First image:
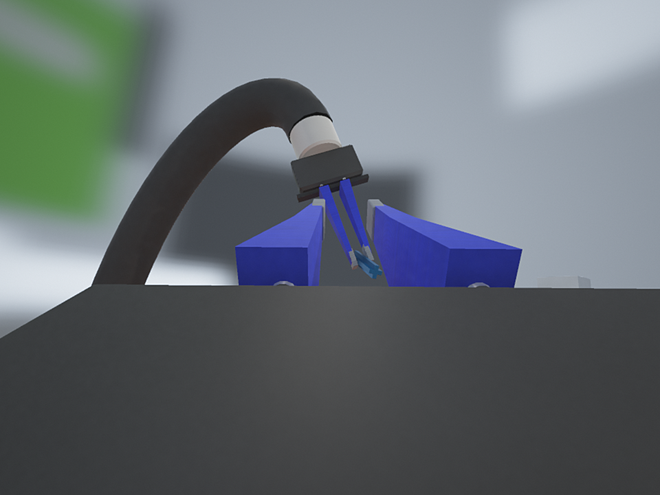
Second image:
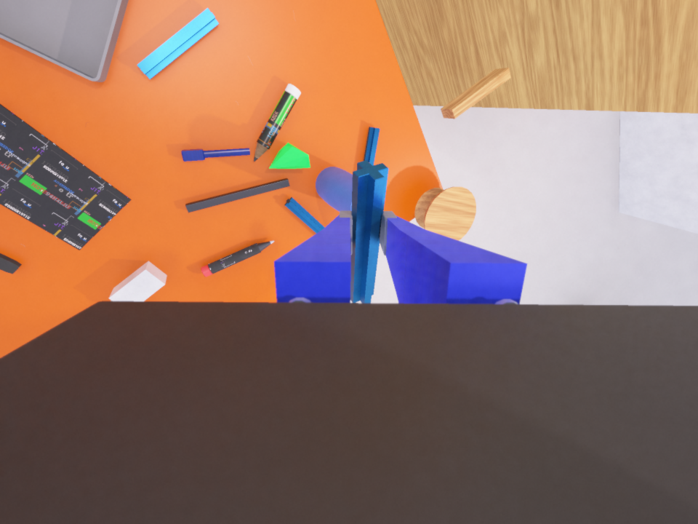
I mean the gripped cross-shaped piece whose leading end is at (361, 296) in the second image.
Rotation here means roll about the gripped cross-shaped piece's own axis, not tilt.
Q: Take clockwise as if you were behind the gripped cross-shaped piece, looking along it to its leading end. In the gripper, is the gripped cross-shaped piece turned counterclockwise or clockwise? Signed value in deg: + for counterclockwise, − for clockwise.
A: 28.7
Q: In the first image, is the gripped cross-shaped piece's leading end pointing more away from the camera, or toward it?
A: toward
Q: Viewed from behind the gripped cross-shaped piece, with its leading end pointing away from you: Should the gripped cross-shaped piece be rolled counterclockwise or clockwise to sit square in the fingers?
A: clockwise
